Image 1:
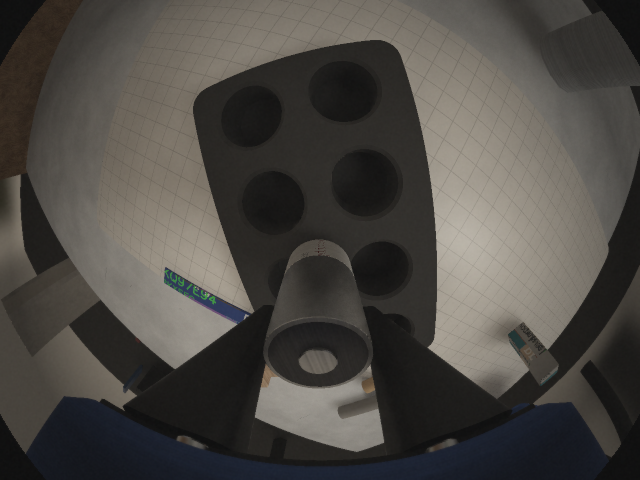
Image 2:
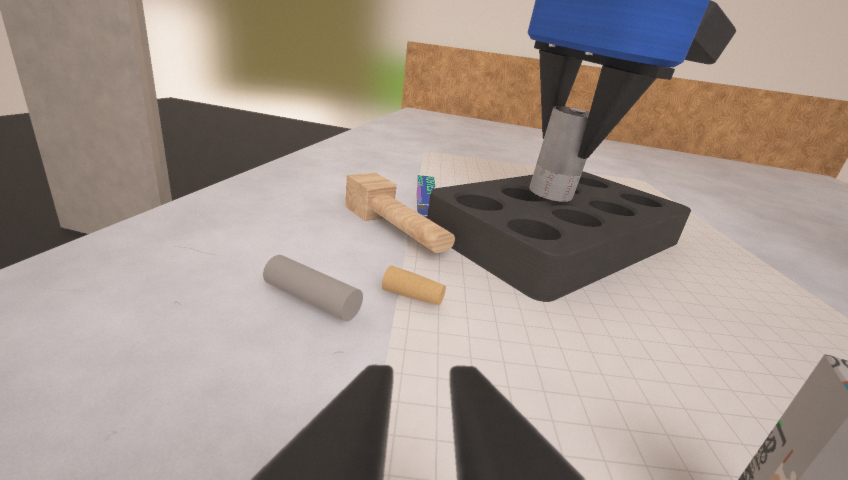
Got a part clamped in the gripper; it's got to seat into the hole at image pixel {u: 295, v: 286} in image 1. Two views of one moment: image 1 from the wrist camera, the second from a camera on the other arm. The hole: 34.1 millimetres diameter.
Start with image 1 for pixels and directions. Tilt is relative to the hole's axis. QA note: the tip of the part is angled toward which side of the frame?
Left
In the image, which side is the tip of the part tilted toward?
Left
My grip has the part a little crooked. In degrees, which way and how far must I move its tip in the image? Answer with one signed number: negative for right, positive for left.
-4.1°
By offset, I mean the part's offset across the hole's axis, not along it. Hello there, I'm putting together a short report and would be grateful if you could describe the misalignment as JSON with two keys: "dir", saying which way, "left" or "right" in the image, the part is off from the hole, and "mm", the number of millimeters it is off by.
{"dir": "right", "mm": 9.9}
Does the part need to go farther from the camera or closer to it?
Farther from the camera, by 17.3 mm.
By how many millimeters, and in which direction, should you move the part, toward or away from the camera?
17.3 mm away from the camera
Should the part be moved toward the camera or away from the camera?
away from the camera
